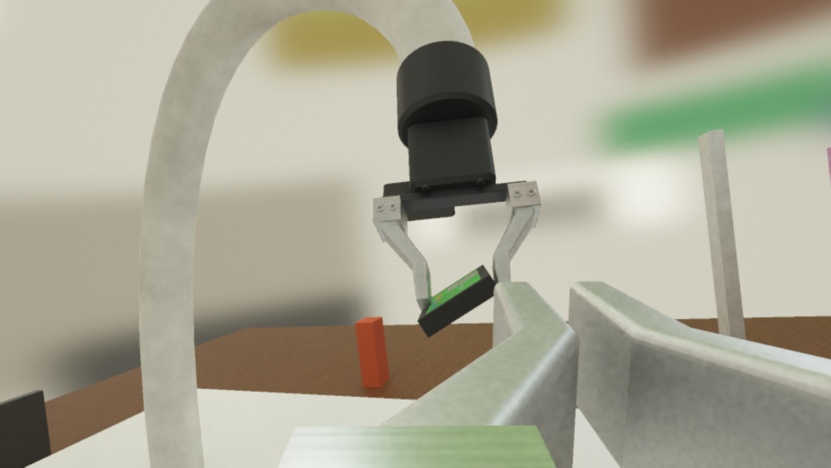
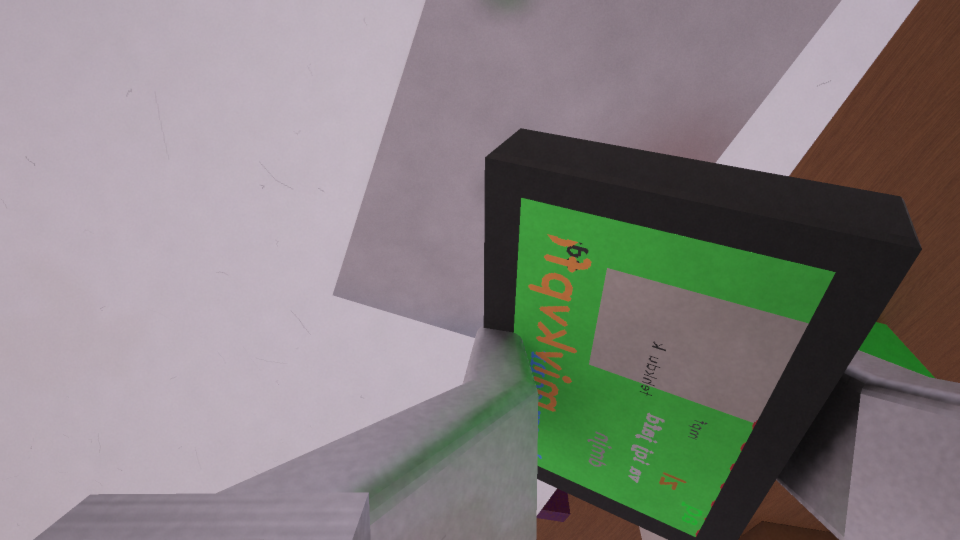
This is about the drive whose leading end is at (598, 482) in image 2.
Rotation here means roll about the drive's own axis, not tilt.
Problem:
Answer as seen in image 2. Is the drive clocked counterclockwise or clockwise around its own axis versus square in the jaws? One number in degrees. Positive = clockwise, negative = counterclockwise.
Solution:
28
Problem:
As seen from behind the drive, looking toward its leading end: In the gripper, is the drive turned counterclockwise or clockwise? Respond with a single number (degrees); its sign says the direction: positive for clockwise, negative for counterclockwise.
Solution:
28
